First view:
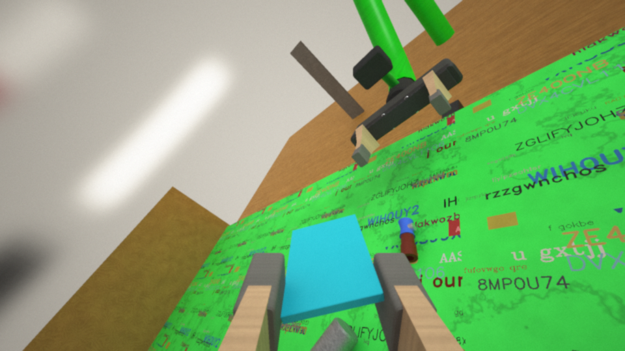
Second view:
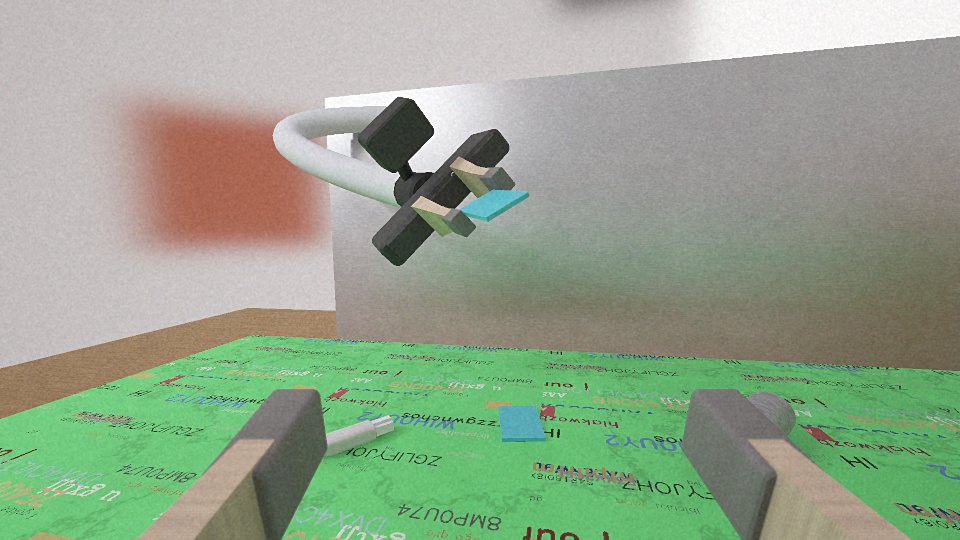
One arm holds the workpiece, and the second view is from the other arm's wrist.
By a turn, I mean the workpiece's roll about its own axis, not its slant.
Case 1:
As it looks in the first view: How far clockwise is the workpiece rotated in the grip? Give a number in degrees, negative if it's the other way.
-16
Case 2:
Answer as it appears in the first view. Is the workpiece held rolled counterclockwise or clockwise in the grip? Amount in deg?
counterclockwise, 16°
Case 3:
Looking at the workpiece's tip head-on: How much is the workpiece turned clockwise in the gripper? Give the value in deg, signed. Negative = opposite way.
16
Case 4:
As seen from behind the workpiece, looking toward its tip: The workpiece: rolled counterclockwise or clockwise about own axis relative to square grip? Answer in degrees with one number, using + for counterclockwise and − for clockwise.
16
